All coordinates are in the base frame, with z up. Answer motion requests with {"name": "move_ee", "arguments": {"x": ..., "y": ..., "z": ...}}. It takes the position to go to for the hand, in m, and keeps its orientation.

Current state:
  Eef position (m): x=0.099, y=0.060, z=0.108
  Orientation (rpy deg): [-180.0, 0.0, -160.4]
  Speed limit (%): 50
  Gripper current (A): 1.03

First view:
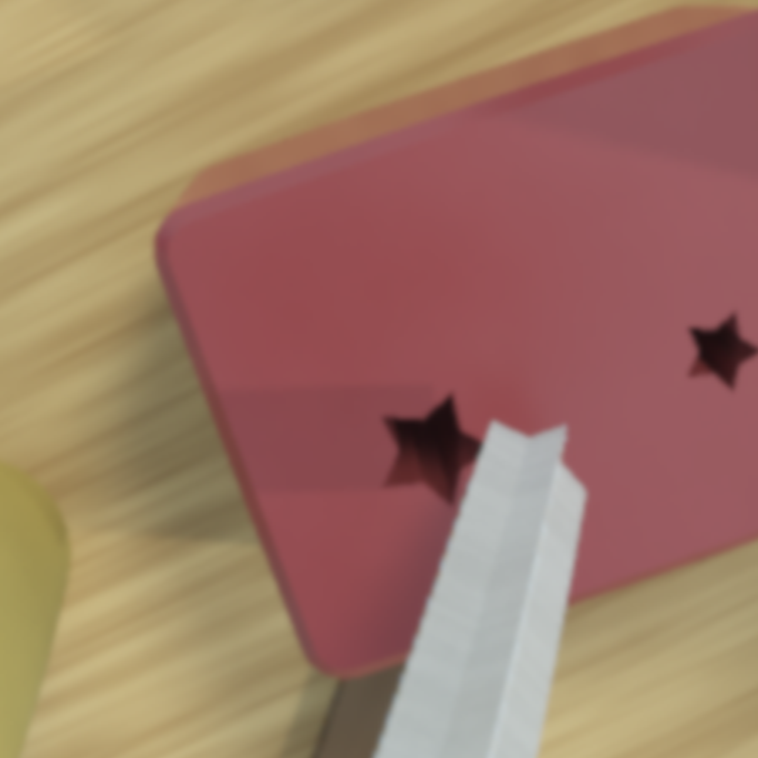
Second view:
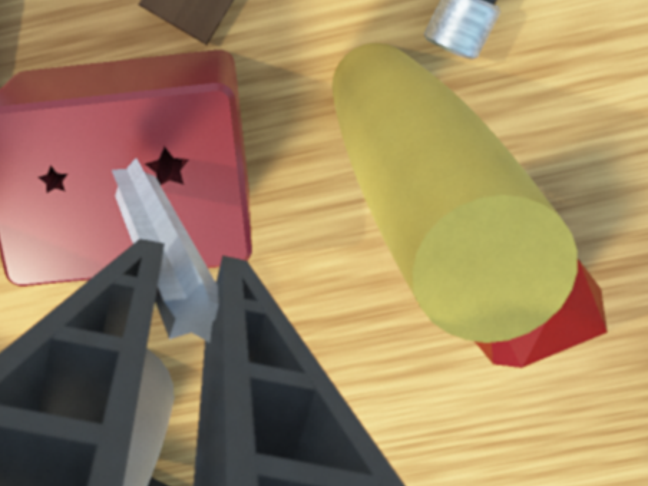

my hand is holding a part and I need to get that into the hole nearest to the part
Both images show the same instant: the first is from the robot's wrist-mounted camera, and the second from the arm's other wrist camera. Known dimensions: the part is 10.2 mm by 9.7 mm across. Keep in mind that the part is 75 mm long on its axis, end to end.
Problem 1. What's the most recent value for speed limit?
50%
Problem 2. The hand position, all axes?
x=0.099, y=0.060, z=0.108
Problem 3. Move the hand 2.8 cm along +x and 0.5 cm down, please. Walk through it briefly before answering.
Now at x=0.099, y=0.060, z=0.108
Move by x=0.028, y=0.000, z=-0.005
x: 0.099 + 0.028 = 0.127
y: 0.060 + 0.000 = 0.060
z: 0.108 - 0.005 = 0.103
So: {"name": "move_ee", "arguments": {"x": 0.127, "y": 0.060, "z": 0.103}}
